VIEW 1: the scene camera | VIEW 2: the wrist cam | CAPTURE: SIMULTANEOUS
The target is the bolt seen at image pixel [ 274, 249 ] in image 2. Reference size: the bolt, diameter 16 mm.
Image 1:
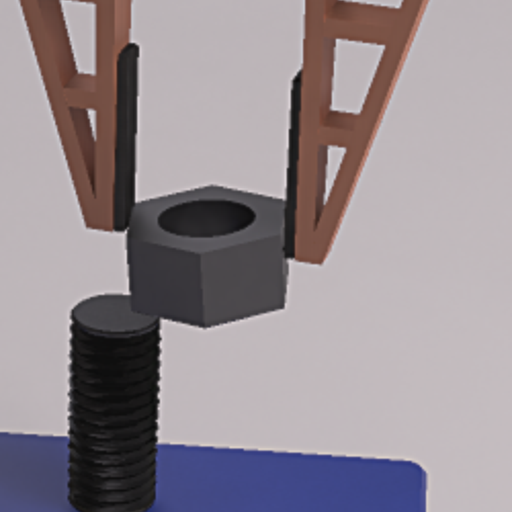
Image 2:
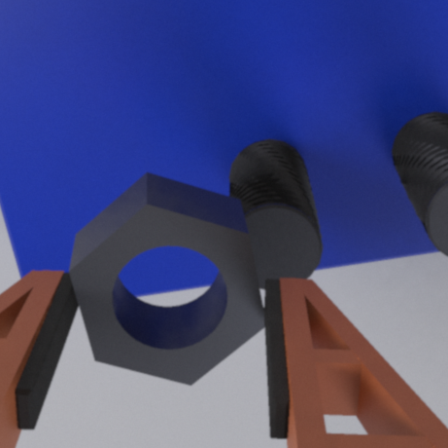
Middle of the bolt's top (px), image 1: (115, 312)
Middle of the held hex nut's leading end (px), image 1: (210, 292)
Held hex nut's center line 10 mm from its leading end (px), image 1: (207, 238)
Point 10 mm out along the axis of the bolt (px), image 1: (117, 259)
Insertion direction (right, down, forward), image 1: [-0.07, 0.89, 0.45]
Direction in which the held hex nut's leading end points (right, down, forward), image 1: [0.02, 0.90, 0.43]
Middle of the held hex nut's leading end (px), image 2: (168, 259)
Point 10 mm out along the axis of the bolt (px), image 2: (277, 275)
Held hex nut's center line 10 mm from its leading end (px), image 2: (169, 287)
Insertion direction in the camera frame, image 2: [0.04, -0.38, 0.92]
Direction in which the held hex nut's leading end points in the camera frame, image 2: [-0.06, -0.39, 0.92]
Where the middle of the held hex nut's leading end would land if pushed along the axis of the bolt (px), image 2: (171, 241)
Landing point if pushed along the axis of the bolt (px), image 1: (209, 330)
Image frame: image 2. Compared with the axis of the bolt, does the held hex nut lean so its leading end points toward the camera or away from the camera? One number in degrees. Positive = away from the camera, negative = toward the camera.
-0.2
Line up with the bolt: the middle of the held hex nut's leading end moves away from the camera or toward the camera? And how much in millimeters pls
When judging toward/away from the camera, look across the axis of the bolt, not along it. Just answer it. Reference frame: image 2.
Away, 1 mm
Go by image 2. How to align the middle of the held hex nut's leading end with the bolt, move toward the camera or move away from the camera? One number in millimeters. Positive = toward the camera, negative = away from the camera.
-1
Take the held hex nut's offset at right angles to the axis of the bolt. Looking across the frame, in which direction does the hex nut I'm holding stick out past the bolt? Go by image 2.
To the left.
